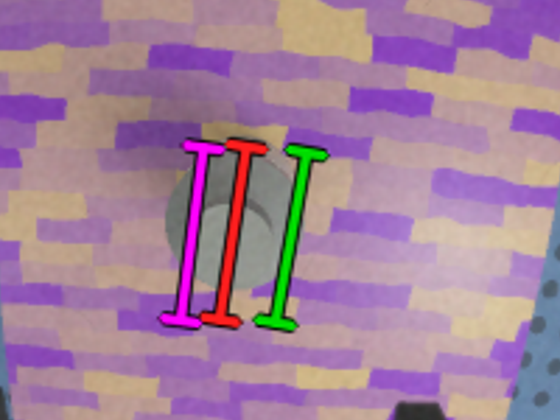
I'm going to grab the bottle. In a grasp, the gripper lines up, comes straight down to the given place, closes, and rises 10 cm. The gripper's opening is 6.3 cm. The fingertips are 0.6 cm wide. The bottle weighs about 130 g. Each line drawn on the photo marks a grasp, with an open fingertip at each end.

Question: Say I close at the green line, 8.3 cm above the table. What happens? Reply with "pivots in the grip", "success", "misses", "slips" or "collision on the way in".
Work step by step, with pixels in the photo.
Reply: Open fingertips: (275, 322) and (306, 152)
Way in: clear.
The fingers overlap it by 0.3 cm from their tips.
They meet a corner or a slope.
That's too steep for friction to hold.
Answer: slips
